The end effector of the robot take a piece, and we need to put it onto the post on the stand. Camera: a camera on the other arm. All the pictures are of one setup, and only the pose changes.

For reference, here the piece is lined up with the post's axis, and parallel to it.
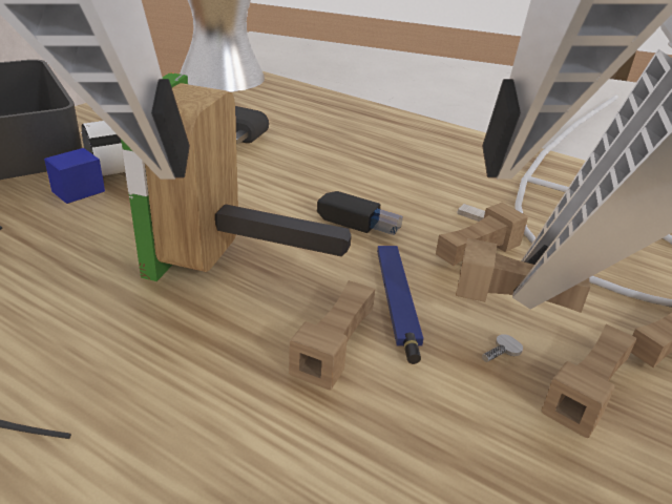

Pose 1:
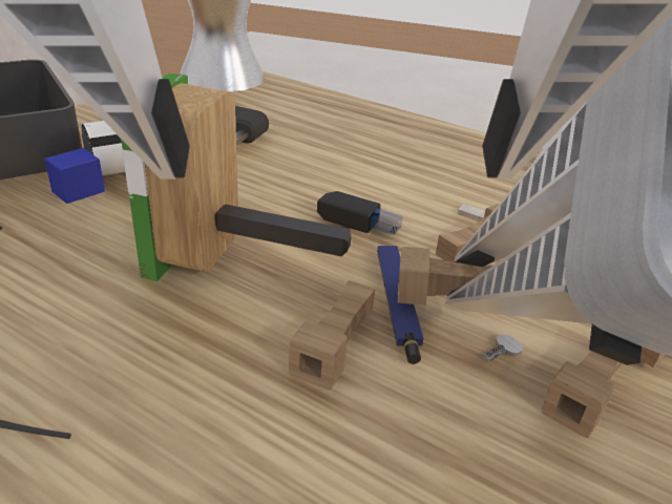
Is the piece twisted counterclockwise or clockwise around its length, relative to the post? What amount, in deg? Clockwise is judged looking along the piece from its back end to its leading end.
counterclockwise, 1°
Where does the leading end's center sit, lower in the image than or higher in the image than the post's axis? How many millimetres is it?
lower, 9.1 mm
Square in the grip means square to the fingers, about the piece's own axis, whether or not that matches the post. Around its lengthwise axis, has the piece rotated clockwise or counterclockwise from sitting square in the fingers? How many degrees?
clockwise, 31°
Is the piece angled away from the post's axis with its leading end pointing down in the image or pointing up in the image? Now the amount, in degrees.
down, 7°

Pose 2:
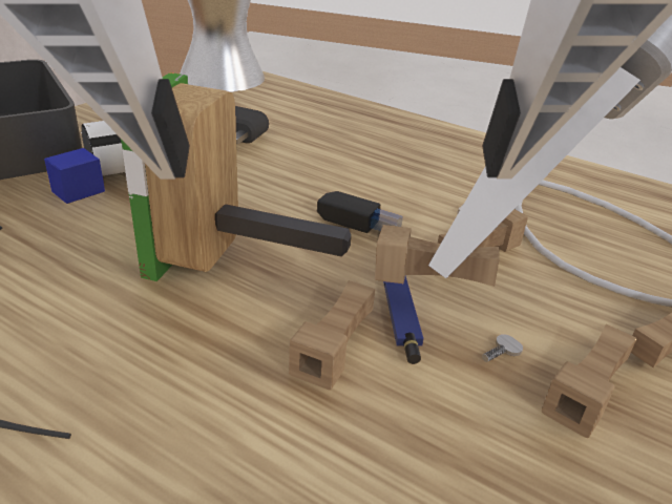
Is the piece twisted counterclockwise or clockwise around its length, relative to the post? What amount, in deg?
clockwise, 5°
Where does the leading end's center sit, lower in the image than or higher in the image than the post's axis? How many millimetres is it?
lower, 1.1 mm
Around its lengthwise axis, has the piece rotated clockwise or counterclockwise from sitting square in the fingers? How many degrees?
counterclockwise, 28°
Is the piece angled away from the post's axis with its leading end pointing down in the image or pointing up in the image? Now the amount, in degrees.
down, 5°

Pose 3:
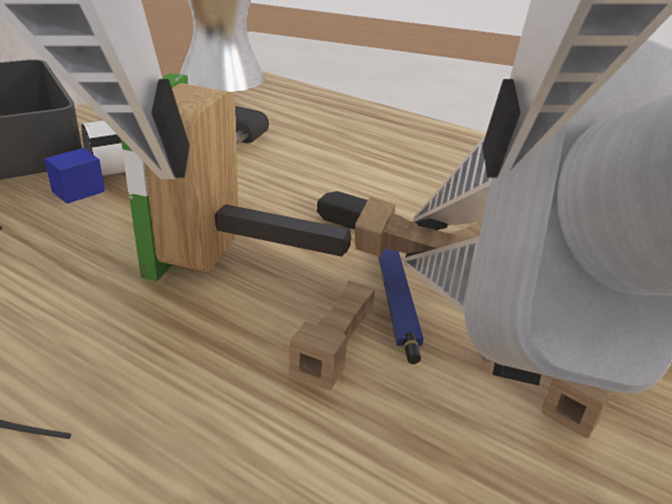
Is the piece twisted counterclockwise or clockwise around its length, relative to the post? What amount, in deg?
counterclockwise, 22°
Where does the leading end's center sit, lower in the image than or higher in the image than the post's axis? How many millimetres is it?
higher, 10.7 mm
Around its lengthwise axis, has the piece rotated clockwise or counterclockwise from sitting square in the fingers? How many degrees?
clockwise, 27°
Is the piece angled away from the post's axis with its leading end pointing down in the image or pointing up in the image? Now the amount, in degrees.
up, 6°

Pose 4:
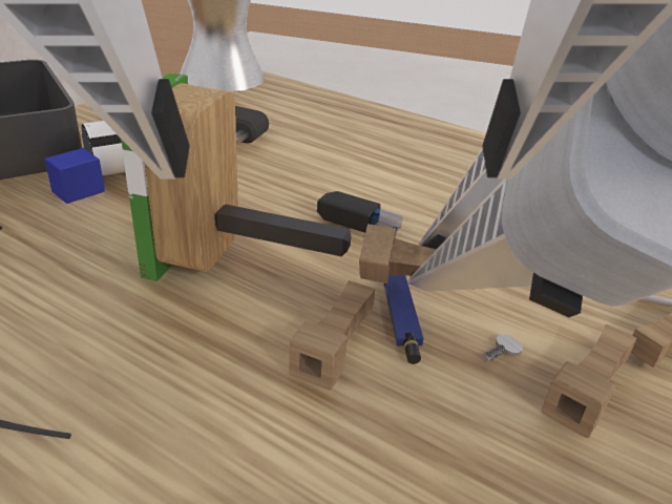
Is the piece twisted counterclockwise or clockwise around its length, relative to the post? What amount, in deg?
counterclockwise, 29°
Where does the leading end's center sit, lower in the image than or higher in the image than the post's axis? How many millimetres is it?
lower, 2.3 mm
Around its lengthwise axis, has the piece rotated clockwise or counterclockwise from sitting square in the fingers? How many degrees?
0°
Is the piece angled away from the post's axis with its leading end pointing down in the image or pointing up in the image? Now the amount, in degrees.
down, 2°

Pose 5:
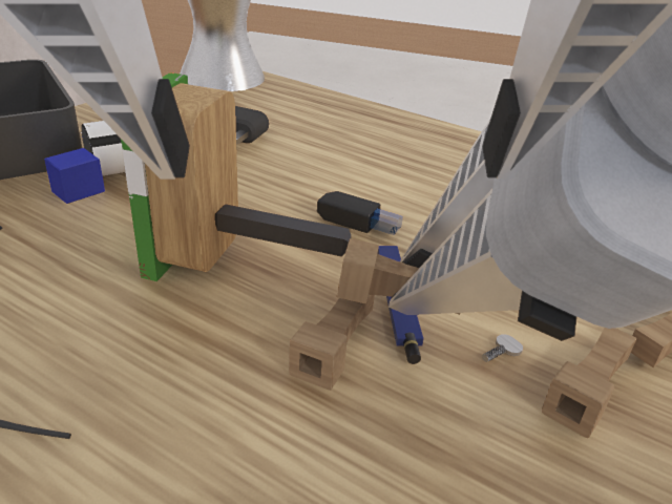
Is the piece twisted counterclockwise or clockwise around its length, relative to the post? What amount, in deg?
clockwise, 3°
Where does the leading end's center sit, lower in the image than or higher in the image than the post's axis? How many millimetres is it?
lower, 11.0 mm
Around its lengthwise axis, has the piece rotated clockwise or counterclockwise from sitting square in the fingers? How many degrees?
clockwise, 31°
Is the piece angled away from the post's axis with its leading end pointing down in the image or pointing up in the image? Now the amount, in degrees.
0°

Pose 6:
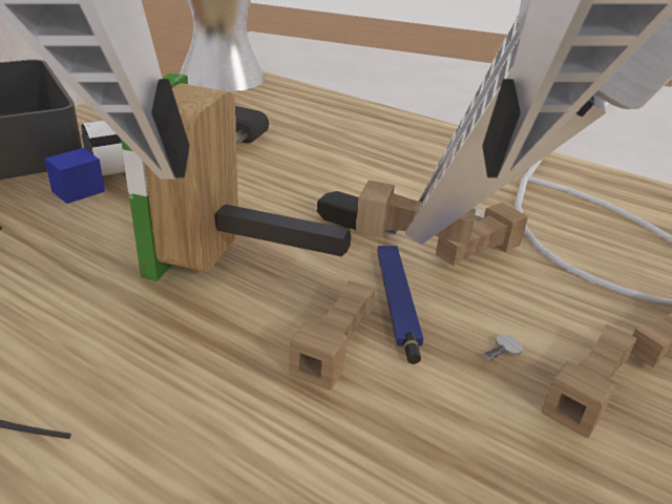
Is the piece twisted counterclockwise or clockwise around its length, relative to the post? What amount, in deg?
0°
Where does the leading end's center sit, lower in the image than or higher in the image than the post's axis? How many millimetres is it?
higher, 18.2 mm
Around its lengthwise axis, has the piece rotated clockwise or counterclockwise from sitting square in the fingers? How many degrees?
clockwise, 6°
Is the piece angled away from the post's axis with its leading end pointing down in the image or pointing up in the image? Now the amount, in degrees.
0°

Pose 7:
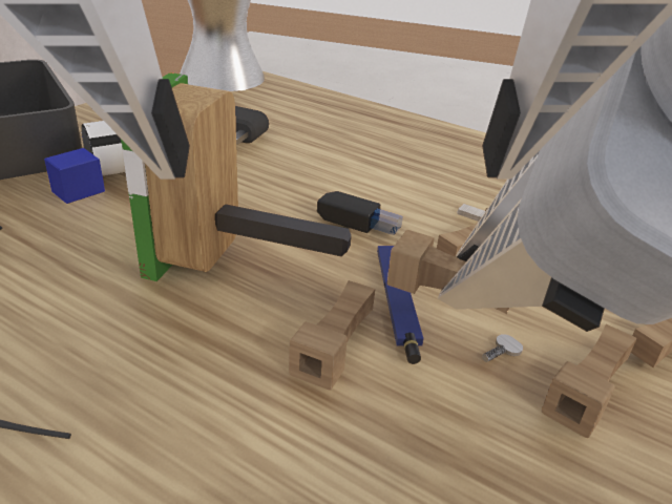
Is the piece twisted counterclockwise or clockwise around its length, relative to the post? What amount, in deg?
counterclockwise, 1°
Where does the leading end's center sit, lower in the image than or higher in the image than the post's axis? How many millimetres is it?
lower, 1.5 mm
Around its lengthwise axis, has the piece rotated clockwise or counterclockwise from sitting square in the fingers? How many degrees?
clockwise, 25°
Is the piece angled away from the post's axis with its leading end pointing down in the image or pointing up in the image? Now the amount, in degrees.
up, 6°
